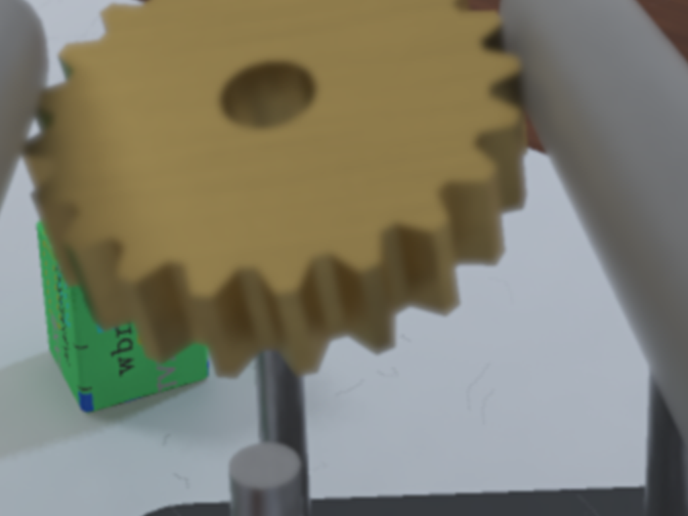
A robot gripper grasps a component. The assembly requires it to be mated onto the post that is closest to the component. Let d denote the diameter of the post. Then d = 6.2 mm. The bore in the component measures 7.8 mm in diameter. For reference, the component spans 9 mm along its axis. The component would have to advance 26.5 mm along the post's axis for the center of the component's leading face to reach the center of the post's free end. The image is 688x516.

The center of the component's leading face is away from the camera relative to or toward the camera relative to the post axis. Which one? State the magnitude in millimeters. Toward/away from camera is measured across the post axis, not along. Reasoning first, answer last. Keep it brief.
Lower end at (286, 174), post at (264, 465)
Gap along the axis ≈ 26.5 mm
Pushed straight on, it lands at (299, 452)
Its miss has a component of 10.5 px away from the camera
Scale that way ≈ 7.23 px/mm
Offset = 10.5 / 7.23 = 1.5 mm
Final answer: away, 1.5 mm

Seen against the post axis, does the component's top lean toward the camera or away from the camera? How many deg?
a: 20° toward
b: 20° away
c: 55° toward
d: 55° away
a

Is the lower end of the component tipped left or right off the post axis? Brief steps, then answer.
Lower end at (286, 174)
10 mm back along its center line: (266, 86)
If it were straight, that would be at (281, 60)
The difference has a component of 16.8 px left
At about 12.66 px/mm, that's 16.8 / 12.66 = 1.3 mm
Its top leans asin(1.3 / 10) = 7° that way, so its lower end points right
Final answer: right
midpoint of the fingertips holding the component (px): (273, 38)
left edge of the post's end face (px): (228, 467)
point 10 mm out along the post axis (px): (258, 363)
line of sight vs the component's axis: 44°
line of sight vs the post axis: 54°
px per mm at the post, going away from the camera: 7.3
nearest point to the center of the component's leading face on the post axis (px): (248, 184)
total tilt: 22°
